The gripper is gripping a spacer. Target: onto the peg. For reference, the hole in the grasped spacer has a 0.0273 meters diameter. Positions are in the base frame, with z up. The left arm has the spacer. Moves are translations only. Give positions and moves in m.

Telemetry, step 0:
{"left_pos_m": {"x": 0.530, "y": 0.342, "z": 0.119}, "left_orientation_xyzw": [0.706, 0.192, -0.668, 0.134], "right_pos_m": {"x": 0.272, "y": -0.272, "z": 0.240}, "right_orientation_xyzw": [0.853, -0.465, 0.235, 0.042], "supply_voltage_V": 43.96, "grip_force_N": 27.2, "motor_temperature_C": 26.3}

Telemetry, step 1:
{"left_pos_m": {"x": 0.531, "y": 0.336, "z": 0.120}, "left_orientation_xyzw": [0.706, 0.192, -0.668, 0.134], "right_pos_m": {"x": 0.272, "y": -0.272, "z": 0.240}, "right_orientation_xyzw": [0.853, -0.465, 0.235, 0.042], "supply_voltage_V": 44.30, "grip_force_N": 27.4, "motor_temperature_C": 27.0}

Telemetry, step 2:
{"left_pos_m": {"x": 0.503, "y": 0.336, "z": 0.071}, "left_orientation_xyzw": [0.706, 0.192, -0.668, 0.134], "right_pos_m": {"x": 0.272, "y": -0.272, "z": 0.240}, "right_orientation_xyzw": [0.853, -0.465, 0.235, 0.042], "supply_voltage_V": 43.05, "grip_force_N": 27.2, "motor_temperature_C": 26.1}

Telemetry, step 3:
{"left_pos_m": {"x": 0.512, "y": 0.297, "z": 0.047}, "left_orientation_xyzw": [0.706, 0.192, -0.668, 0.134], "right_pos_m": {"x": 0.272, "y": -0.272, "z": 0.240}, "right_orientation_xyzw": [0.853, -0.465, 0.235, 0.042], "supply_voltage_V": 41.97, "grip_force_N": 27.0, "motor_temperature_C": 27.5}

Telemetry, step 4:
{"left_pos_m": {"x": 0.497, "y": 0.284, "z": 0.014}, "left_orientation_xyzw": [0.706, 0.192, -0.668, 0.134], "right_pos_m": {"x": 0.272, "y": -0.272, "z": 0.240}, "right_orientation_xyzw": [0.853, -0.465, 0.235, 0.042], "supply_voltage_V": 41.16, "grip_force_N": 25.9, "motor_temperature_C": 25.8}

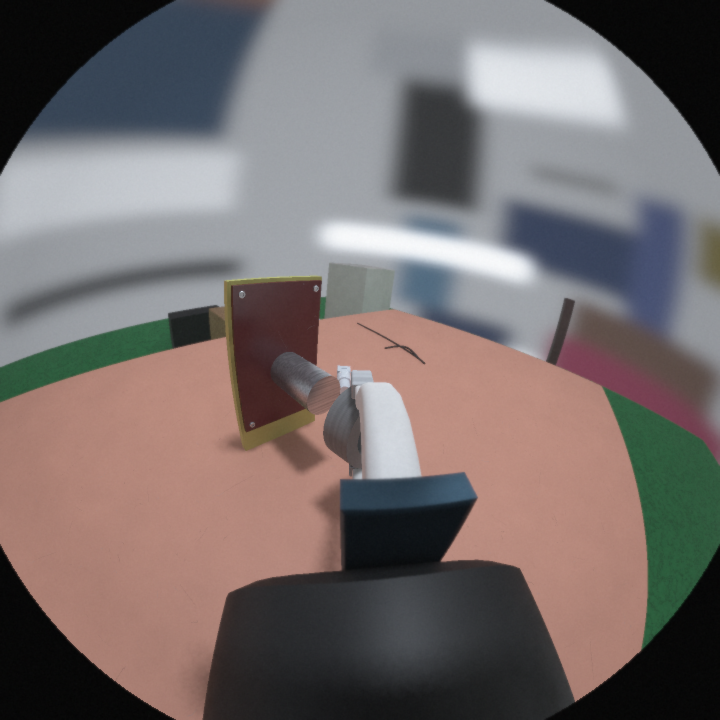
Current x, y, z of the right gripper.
{"x": 0.272, "y": -0.272, "z": 0.240}
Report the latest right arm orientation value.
[0.853, -0.465, 0.235, 0.042]
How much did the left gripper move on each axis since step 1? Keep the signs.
{"x": -0.034, "y": -0.052, "z": -0.106}
